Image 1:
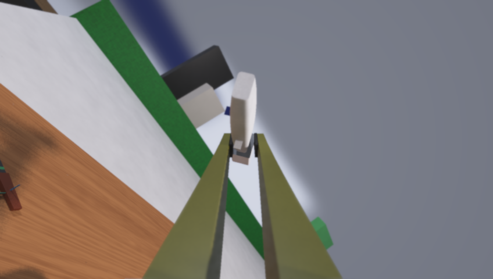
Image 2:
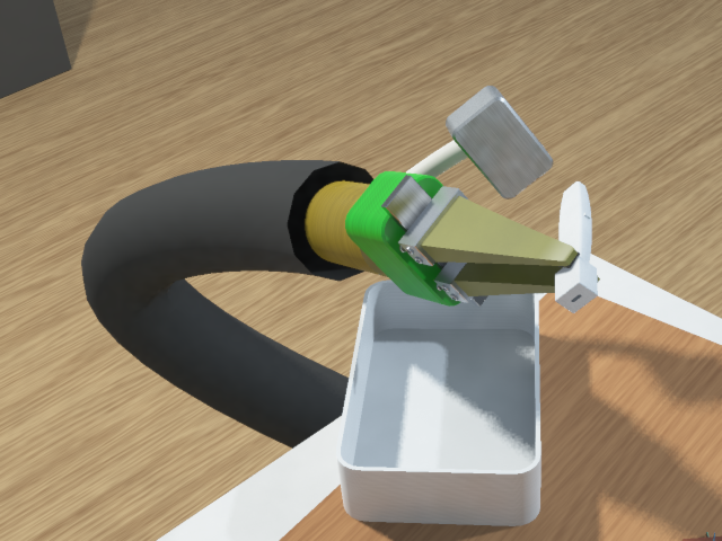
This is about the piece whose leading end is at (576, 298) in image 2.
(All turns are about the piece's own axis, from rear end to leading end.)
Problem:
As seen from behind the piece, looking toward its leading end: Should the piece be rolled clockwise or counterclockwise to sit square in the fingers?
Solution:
counterclockwise
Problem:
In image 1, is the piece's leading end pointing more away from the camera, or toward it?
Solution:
away
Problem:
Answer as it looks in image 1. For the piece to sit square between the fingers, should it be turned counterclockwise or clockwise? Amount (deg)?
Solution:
counterclockwise, 14 deg
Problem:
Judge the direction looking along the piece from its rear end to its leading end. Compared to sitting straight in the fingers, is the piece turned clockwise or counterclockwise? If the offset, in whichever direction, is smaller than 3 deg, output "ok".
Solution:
clockwise
